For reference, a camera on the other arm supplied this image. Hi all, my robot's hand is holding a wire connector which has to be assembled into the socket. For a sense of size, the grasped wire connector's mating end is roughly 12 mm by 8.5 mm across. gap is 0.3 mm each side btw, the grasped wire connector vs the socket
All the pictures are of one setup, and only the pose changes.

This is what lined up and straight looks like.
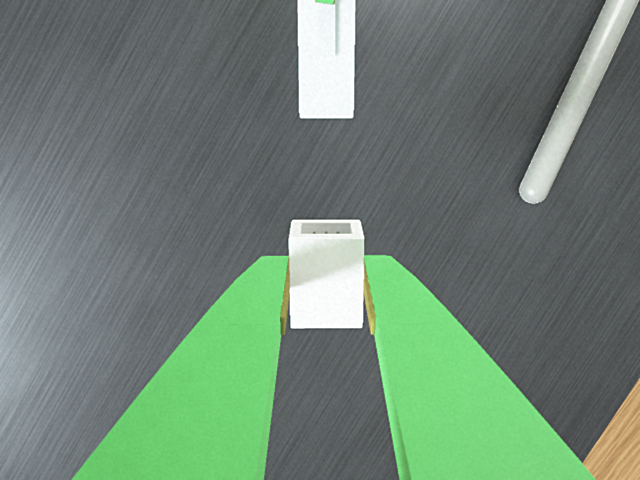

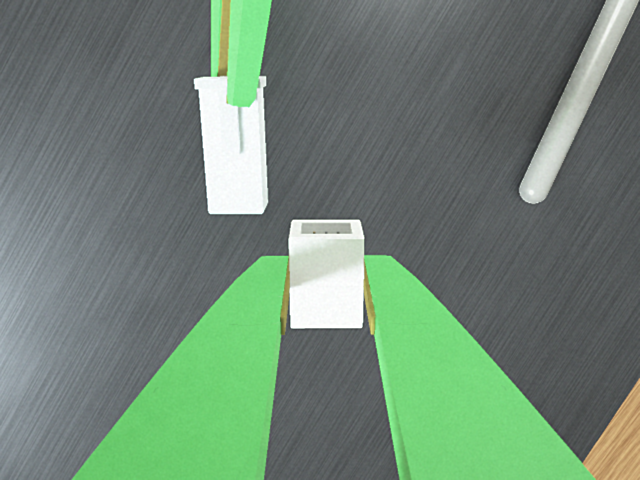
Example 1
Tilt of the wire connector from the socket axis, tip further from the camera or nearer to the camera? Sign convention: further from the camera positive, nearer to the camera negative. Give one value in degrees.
0
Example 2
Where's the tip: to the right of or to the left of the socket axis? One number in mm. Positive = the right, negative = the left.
-20.5
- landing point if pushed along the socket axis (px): (241, 240)

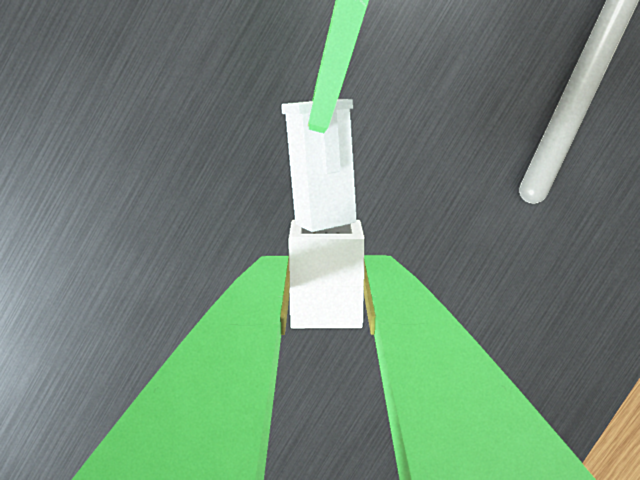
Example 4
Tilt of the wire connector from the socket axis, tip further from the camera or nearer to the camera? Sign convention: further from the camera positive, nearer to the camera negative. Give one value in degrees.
-3
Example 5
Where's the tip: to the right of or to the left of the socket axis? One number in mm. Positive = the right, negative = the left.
-0.1
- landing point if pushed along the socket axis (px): (326, 232)

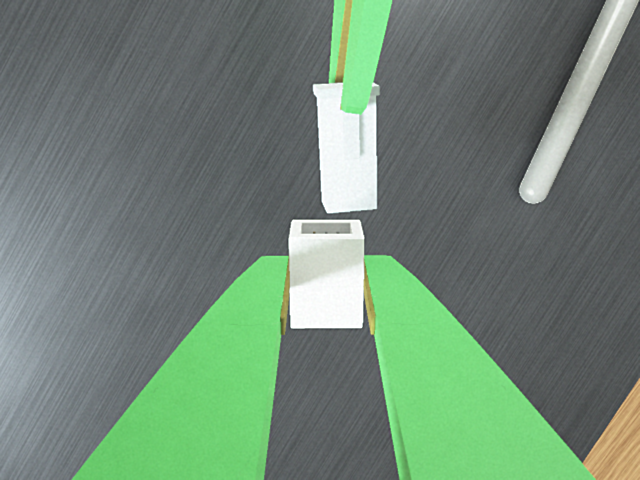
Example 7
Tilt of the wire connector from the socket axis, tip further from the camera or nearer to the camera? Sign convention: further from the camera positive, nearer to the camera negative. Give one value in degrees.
4
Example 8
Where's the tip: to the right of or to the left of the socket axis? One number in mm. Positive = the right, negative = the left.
5.5
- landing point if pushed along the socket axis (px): (348, 227)

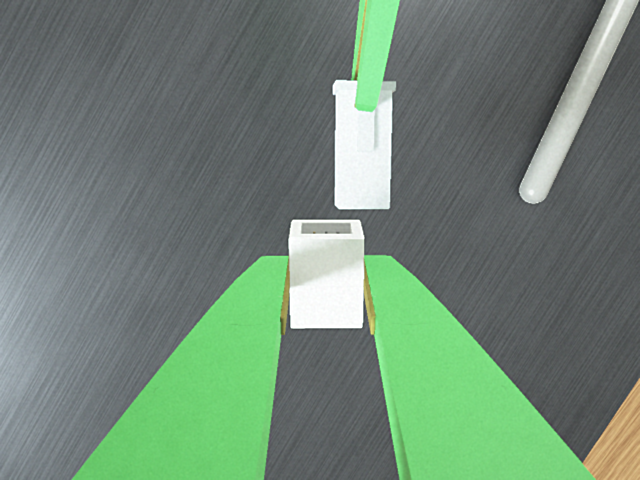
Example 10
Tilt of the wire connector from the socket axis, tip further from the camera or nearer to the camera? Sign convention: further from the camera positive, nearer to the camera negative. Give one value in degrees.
-11
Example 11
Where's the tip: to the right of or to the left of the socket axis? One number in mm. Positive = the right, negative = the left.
8.5
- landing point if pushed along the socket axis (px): (361, 232)

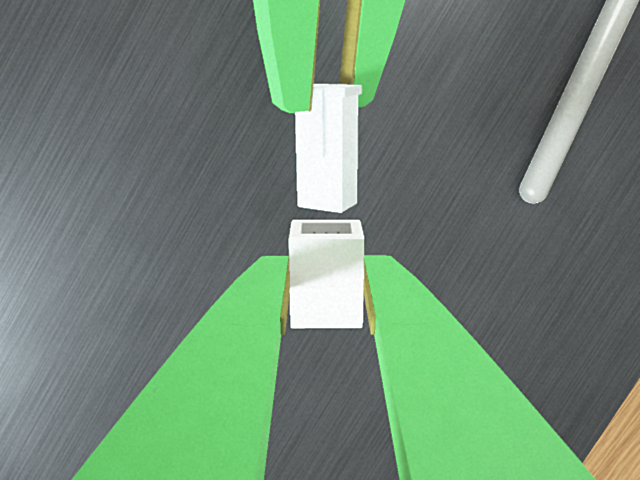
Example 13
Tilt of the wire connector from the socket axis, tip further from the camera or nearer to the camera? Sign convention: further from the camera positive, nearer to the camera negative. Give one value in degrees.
0
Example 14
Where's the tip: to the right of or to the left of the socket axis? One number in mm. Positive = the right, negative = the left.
0.4
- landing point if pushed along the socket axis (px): (327, 225)

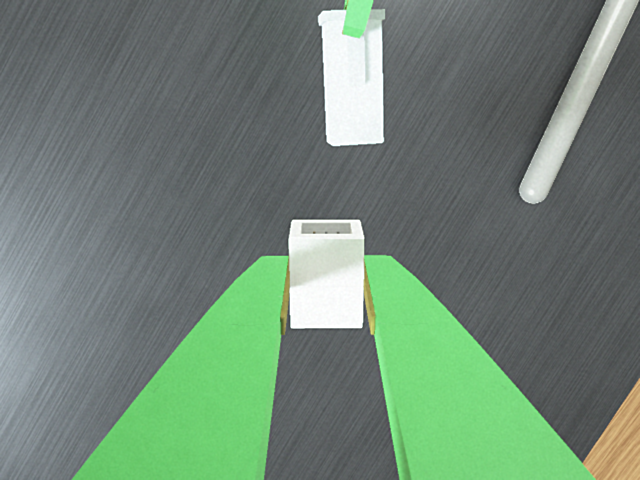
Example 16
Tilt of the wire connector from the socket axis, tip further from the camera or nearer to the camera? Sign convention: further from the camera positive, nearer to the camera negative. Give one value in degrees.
-4
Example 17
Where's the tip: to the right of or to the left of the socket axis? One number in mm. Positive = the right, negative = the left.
6.7
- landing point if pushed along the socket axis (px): (353, 227)

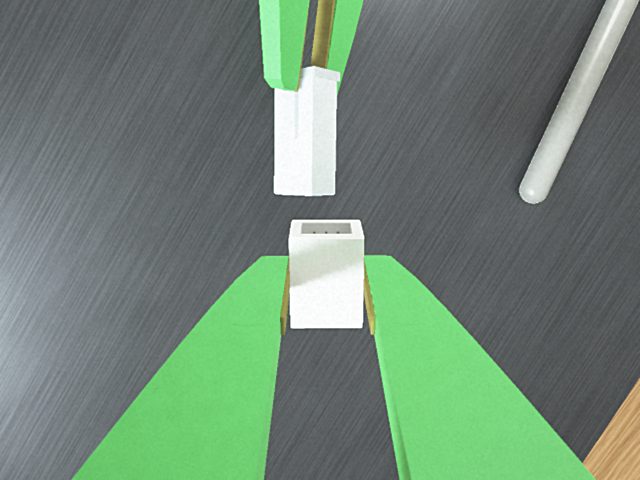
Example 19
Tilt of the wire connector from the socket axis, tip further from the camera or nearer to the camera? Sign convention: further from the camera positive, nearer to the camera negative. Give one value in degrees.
-13
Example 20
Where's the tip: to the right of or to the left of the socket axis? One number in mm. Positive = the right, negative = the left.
-5.3
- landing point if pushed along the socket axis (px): (305, 228)
